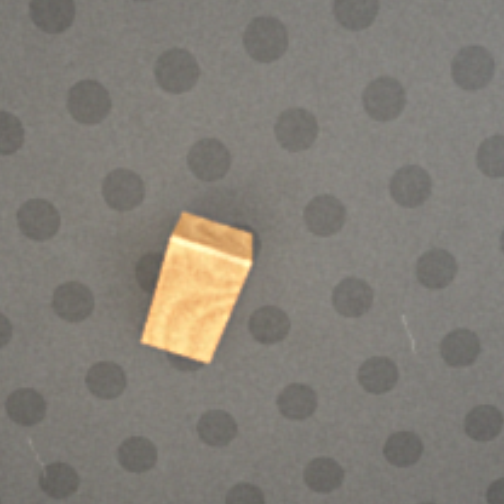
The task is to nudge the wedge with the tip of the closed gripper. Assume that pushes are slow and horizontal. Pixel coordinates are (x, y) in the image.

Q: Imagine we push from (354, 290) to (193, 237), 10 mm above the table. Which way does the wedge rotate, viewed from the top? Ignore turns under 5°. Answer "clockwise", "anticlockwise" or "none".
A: anticlockwise
